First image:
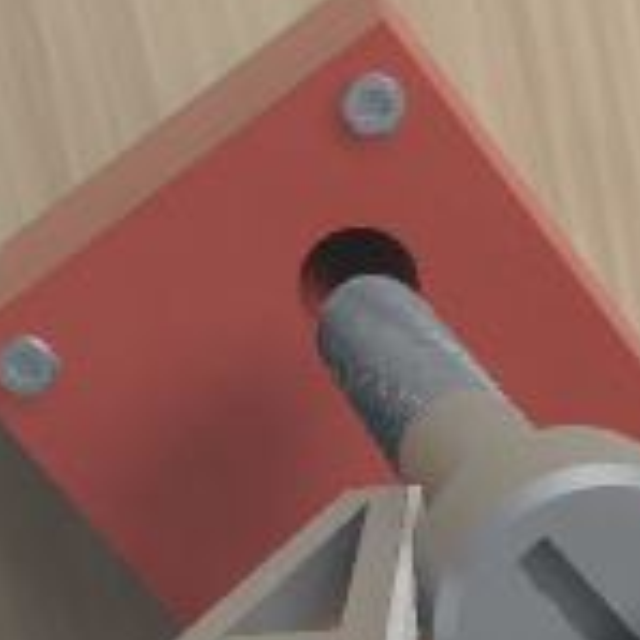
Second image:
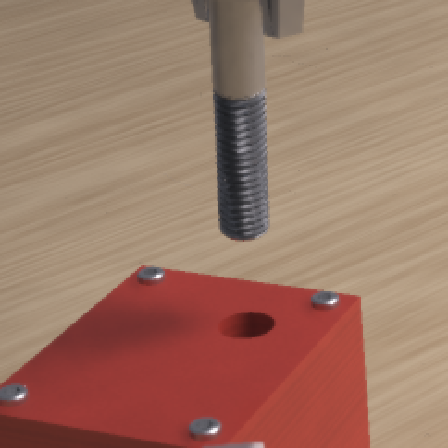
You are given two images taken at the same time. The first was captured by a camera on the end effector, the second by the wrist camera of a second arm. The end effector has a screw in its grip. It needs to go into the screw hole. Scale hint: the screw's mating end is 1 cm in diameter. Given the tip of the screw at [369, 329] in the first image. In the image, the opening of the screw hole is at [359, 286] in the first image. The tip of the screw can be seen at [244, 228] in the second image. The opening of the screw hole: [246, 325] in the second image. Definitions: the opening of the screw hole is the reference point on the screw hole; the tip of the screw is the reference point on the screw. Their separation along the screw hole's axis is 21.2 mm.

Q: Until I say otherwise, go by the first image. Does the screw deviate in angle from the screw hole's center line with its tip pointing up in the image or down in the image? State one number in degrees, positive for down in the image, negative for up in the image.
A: -1

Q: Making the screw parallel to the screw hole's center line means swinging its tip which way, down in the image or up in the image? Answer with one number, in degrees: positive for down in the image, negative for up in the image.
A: 1
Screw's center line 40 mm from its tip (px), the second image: [237, 44]
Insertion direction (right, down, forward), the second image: [0.04, 0.87, 0.49]
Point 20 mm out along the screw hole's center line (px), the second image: [237, 235]

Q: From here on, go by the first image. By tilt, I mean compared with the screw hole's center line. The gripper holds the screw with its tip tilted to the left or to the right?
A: The tip is tilted to the left.

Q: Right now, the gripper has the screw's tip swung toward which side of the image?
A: Left
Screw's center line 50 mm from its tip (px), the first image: [540, 551]
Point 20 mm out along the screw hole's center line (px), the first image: [367, 344]

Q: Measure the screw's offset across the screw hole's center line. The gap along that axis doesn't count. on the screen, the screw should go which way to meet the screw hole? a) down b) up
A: a
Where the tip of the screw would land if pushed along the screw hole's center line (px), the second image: [254, 323]
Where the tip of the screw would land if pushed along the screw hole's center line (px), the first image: [360, 269]
